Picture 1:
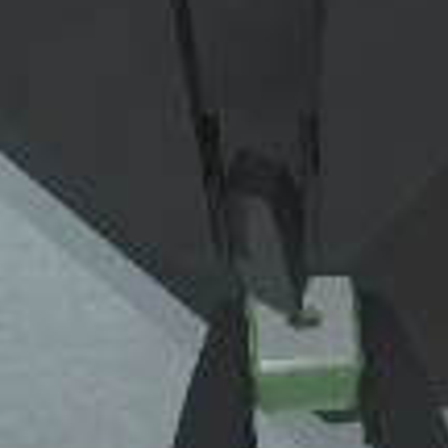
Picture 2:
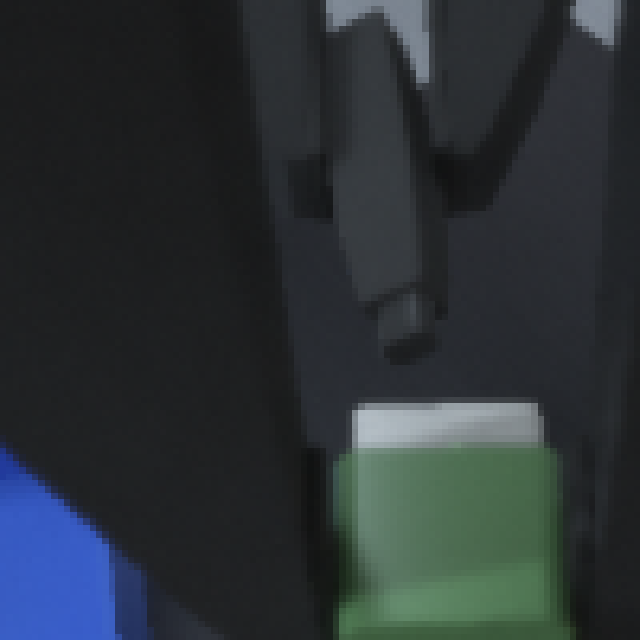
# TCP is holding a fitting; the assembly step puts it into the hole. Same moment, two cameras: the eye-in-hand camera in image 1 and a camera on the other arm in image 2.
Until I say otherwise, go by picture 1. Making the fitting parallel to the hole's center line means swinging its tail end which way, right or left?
right
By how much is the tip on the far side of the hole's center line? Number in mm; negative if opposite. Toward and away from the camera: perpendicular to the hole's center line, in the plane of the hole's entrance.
-2
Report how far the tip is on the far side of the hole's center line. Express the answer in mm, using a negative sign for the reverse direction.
-2
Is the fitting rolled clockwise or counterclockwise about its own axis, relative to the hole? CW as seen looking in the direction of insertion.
clockwise
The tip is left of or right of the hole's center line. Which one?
left
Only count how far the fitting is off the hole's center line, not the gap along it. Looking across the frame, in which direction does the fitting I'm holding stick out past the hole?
To the left.
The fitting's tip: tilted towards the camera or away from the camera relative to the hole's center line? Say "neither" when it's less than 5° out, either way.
neither
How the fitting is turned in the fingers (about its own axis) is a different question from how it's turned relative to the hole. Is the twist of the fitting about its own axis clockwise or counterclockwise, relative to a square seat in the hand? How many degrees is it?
Can't tell exactly from this view: probably between 52.0° clockwise and 20.0° clockwise. A closer look or another angle would help.
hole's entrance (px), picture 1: (304, 317)
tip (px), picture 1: (286, 304)
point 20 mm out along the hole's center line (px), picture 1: (305, 266)
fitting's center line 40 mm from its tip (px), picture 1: (254, 179)
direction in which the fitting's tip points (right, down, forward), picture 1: [0.07, 0.29, 0.96]
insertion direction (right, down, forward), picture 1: [-0.02, 0.29, 0.96]
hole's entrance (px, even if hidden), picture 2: (448, 457)
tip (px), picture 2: (410, 348)
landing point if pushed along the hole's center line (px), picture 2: (413, 443)
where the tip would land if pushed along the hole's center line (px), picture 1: (287, 330)
